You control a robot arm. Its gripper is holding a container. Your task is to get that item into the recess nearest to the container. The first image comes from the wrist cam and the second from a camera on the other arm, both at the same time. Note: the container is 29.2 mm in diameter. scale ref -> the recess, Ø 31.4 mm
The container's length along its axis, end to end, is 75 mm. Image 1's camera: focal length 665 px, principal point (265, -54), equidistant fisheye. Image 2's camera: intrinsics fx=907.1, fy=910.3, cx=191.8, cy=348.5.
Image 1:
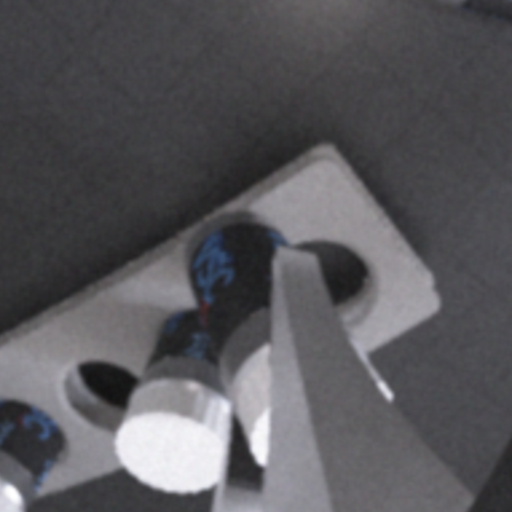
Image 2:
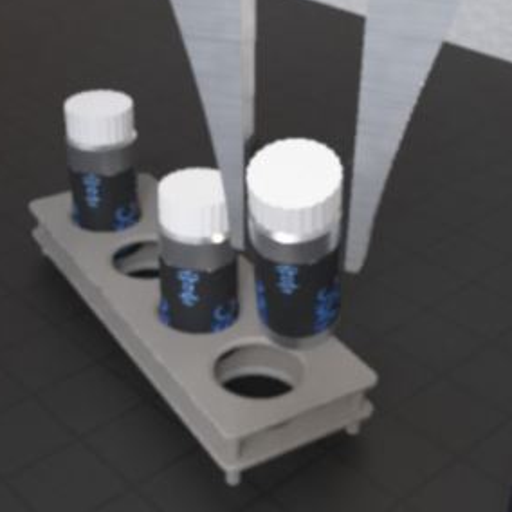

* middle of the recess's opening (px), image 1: (318, 289)
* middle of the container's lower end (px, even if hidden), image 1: (234, 253)
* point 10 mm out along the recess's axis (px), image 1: (318, 305)
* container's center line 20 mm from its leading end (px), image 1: (251, 289)
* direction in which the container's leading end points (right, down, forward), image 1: [-0.26, -0.04, 0.97]
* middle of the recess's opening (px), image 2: (258, 367)
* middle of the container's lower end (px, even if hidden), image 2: (298, 319)
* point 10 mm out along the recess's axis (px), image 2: (259, 343)
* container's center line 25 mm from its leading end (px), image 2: (297, 277)
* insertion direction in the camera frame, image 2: [0.01, 0.79, 0.61]
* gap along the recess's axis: 4.5 mm
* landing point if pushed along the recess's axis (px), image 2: (298, 329)
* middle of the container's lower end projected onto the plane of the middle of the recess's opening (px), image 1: (236, 247)

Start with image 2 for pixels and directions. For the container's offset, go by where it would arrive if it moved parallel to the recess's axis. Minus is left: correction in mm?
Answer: -13.3 mm

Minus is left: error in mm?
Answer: 13.3 mm

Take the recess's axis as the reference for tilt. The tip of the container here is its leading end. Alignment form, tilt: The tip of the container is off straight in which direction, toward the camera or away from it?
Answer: The tip is off straight by 20.0° away from the camera.

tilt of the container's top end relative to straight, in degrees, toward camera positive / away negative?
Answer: +20.0°

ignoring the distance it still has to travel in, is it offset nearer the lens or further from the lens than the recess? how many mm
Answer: further from the lens, 23.5 mm

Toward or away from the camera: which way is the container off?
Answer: Away from the camera
